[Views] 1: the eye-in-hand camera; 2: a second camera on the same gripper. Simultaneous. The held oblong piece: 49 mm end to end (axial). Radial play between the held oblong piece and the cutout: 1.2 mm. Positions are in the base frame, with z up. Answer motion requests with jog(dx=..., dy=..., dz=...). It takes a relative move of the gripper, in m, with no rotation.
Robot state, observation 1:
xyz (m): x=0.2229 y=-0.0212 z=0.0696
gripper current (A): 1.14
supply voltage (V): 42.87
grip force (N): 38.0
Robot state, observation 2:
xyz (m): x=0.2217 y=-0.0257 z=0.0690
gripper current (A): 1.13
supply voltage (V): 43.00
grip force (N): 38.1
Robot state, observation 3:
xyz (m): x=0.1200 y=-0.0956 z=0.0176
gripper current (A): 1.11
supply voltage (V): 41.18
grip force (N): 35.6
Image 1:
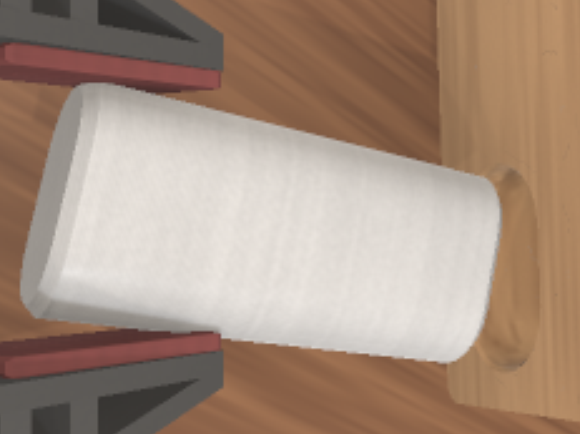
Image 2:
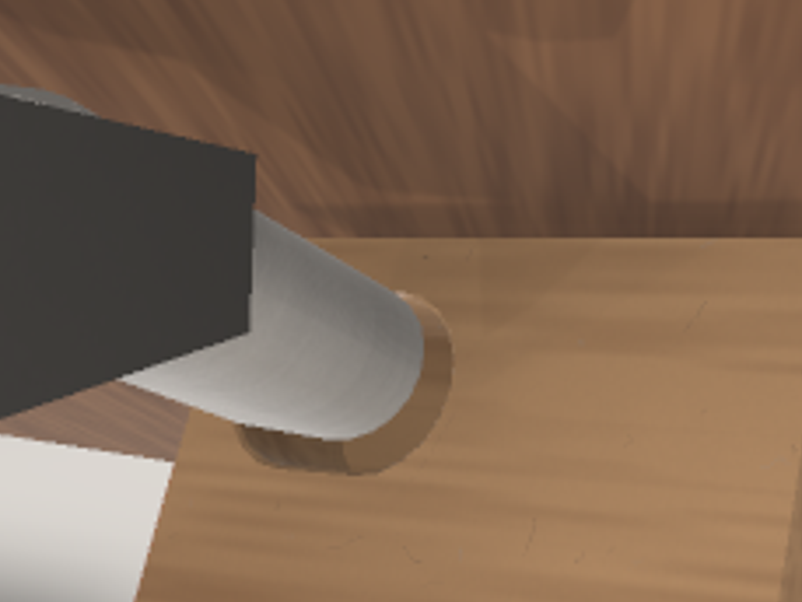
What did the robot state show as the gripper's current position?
x=0.1200 y=-0.0956 z=0.0176
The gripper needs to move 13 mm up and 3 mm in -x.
jog(dx=-0.0030, dy=0.0000, dz=0.0130)
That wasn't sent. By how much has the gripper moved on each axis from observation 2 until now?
x=-0.1017 y=-0.0699 z=-0.0514
